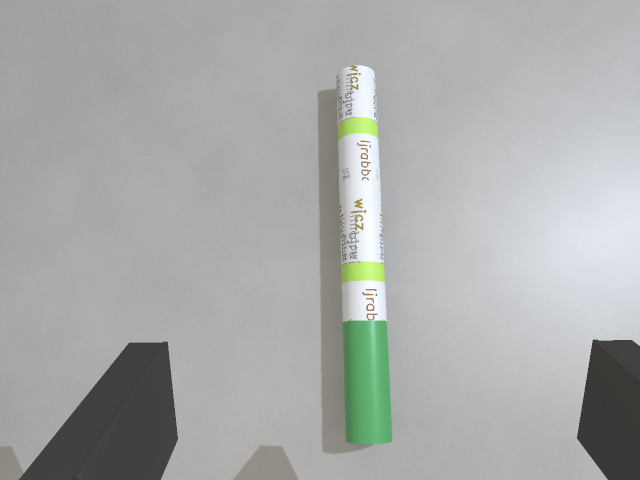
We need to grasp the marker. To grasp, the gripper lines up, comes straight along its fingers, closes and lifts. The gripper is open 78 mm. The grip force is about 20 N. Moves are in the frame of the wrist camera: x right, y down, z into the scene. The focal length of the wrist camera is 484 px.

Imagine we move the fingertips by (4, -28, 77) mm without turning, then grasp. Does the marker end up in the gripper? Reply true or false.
false
